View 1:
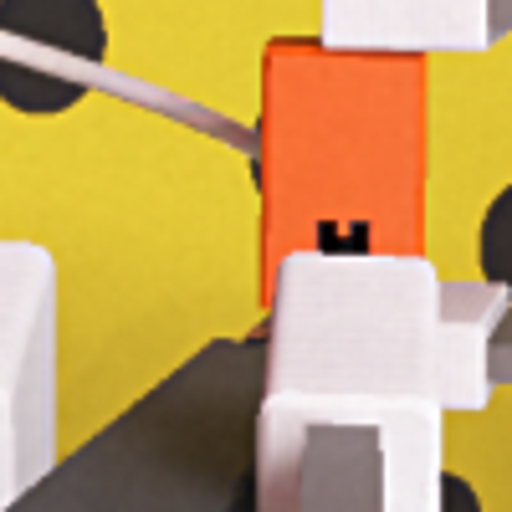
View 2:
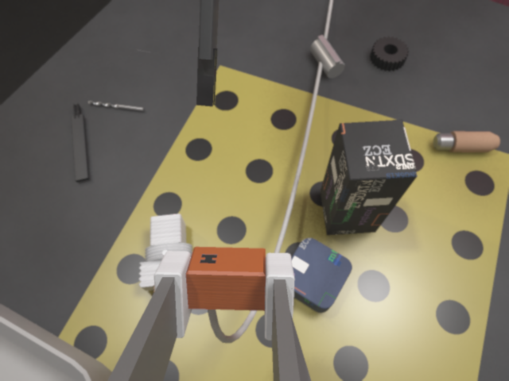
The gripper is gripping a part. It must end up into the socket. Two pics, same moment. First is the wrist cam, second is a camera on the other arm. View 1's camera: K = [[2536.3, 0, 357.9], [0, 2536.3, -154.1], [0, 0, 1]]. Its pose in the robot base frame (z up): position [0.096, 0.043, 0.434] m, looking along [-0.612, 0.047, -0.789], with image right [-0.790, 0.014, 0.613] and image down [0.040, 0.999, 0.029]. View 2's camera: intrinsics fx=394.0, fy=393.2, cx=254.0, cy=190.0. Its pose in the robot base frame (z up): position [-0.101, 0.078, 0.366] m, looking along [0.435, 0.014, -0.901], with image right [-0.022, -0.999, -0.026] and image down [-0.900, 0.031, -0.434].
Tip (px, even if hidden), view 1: (300, 344)
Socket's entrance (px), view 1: (343, 247)
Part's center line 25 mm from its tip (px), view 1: (258, 388)
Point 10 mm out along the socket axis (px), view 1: (338, 264)
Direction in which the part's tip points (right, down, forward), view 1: [0.10, 0.07, 0.99]
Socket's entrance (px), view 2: (208, 258)
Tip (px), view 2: (205, 104)
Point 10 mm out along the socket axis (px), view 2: (207, 234)
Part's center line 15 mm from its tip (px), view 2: (207, 53)
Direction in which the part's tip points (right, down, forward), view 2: [-0.08, 0.93, 0.36]
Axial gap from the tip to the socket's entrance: 55 mm
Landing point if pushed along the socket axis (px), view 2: (212, 257)
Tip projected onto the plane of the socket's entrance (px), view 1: (333, 237)
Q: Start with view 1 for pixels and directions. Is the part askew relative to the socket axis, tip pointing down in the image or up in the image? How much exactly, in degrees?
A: 4 degrees down
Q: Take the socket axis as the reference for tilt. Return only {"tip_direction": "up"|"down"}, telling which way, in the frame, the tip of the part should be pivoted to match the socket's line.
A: {"tip_direction": "up"}
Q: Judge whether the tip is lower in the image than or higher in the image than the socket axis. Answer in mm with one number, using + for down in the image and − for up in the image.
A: -1
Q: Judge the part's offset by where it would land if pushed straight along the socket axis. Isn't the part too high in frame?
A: Yes
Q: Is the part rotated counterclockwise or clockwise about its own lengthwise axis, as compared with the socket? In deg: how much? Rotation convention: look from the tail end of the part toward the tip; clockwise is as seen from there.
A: 1 degree clockwise
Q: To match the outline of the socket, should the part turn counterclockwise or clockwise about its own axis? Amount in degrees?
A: 1 degree counterclockwise
